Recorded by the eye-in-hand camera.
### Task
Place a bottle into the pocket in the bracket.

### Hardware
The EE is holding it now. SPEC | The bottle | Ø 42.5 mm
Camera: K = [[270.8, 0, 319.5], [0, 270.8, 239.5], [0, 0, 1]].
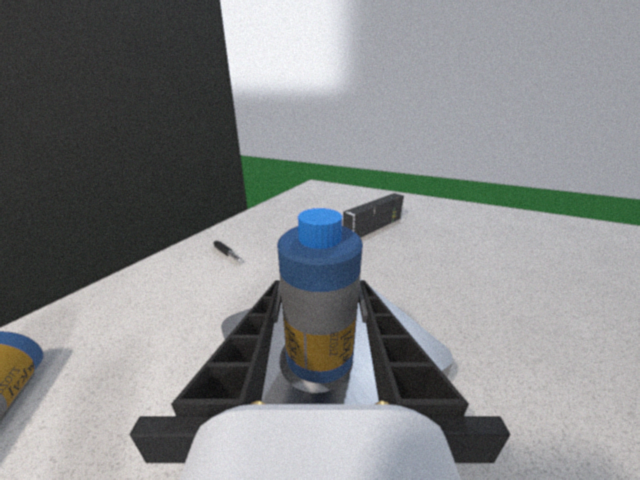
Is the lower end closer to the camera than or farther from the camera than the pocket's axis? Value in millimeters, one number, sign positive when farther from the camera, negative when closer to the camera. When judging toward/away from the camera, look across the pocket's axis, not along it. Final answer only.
-3.8
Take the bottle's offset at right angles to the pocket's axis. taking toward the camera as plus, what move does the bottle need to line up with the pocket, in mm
-3.8 mm
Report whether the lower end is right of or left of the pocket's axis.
Right
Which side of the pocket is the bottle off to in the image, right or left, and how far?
Right, 2.4 mm
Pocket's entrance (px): [316, 357]
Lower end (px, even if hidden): [319, 354]
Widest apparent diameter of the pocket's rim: 74 px
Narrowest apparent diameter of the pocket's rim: 63 px
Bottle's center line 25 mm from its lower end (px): [319, 325]
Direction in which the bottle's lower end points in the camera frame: [0.00, 0.89, 0.46]
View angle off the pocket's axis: 39°
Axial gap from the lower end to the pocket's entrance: 7.2 mm
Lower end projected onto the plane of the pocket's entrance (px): [319, 362]
